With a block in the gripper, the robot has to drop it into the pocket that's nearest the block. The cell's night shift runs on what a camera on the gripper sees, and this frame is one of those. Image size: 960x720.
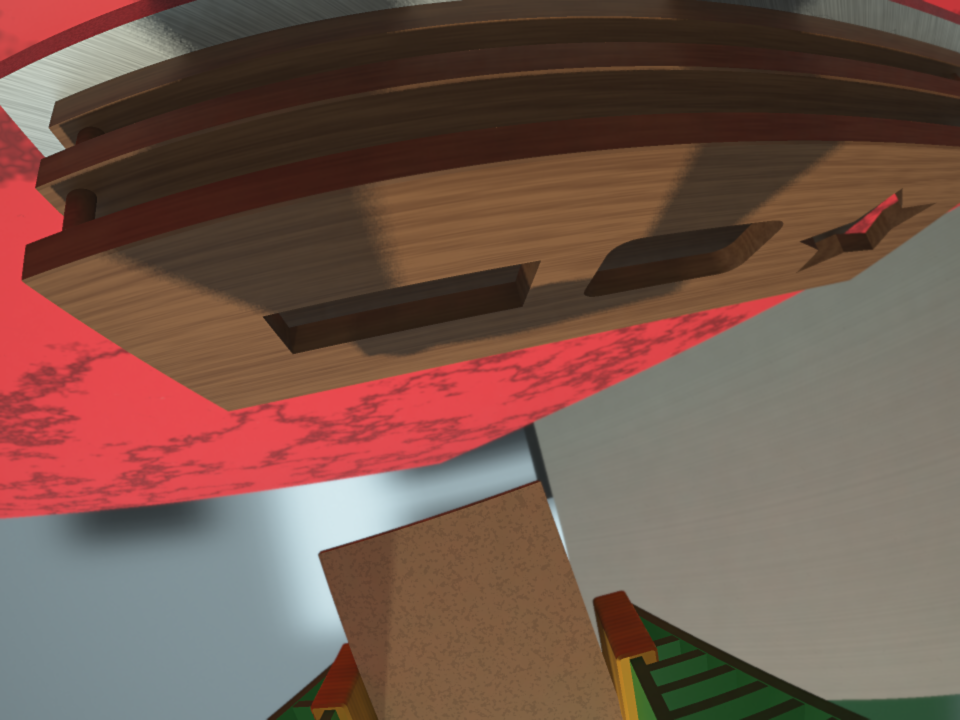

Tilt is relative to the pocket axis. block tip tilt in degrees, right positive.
-6
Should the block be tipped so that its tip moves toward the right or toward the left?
Its tip should move toward the right.
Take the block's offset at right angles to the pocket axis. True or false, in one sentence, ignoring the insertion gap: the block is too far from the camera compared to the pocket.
True, it is too far from the camera.
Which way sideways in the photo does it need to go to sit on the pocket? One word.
right
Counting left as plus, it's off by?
3.5 mm
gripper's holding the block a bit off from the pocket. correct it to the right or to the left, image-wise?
to the right
